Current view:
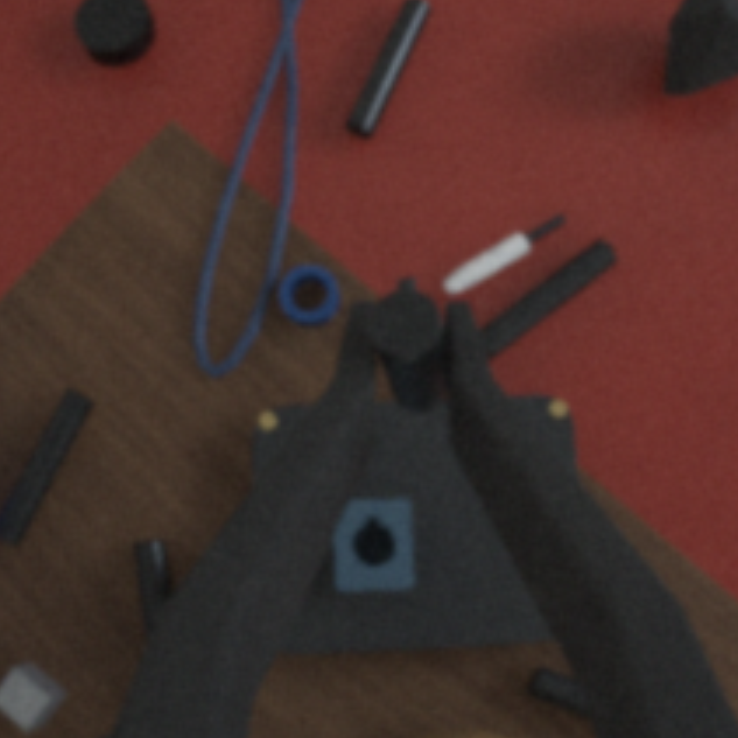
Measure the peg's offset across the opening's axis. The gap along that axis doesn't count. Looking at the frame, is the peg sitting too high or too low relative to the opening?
Too high
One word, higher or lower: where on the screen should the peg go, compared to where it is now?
lower
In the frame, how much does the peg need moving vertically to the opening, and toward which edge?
32.2 mm, toward the bottom edge
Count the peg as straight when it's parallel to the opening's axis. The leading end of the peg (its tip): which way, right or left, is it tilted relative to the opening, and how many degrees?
Right, 3.5°
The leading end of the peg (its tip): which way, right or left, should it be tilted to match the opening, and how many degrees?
Left, 3.5°
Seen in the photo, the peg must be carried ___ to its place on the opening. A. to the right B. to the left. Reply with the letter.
B
